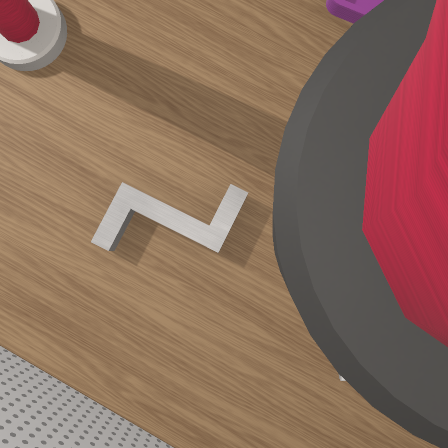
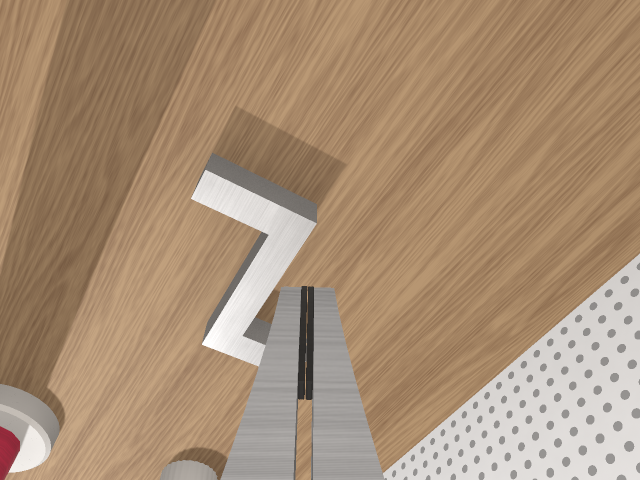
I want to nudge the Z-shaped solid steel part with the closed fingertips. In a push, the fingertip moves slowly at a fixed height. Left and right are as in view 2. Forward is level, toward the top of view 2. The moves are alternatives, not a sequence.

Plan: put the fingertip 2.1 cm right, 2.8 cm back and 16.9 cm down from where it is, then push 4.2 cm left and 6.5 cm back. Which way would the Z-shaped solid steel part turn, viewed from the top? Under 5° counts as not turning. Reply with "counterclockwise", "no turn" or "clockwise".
no turn

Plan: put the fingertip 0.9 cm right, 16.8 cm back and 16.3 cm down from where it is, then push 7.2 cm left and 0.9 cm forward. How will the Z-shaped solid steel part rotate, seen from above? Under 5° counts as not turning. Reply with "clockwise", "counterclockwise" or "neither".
clockwise

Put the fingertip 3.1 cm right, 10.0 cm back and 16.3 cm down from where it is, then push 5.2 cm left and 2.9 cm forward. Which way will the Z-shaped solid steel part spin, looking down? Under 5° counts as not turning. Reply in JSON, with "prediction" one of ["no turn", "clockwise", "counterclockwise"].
{"prediction": "counterclockwise"}
